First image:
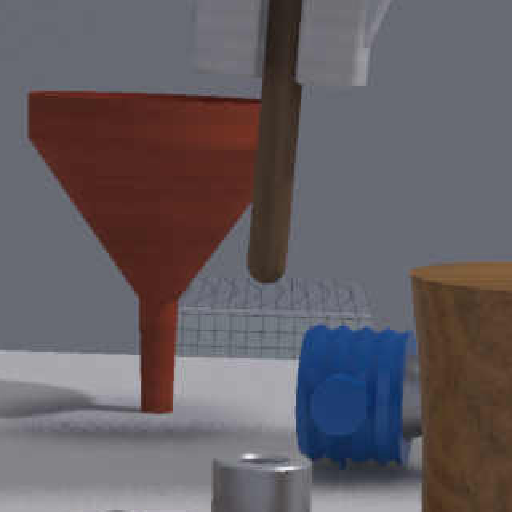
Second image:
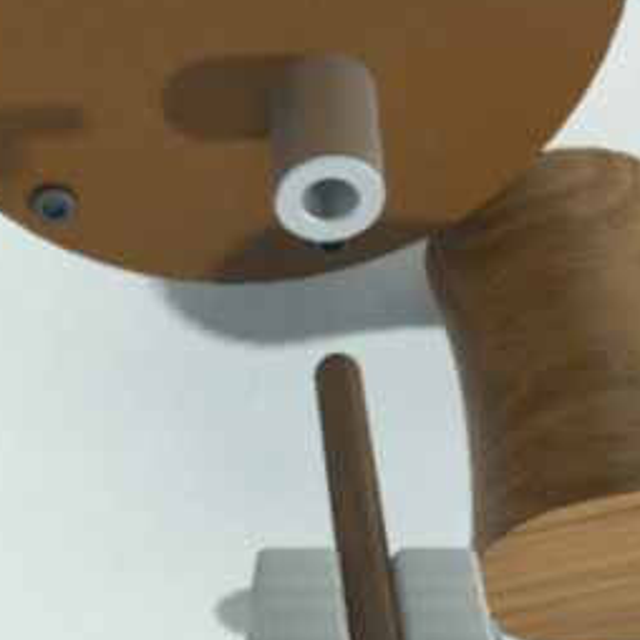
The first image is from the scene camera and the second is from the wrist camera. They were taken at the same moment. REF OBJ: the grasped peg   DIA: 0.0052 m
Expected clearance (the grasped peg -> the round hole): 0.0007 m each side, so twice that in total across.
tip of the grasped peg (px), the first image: [264, 283]
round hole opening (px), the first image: [262, 459]
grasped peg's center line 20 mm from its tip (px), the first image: [278, 130]
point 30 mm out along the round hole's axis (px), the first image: [268, 235]
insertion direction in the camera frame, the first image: [-0.04, 0.98, 0.19]
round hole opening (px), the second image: [329, 201]
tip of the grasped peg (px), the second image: [335, 358]
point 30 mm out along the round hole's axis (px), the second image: [340, 388]
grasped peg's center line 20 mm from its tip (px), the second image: [355, 505]
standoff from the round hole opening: 23.9 mm
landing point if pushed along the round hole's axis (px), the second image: [327, 214]
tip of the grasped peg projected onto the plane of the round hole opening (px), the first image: [260, 461]
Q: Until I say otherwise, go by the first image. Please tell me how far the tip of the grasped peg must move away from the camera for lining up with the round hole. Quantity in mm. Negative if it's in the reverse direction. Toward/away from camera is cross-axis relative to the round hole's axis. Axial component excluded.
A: 2.0
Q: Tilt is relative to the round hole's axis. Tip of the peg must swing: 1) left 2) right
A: 2
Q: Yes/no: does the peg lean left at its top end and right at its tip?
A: no
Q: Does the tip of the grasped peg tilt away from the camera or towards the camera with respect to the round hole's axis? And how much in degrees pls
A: 0.4° away
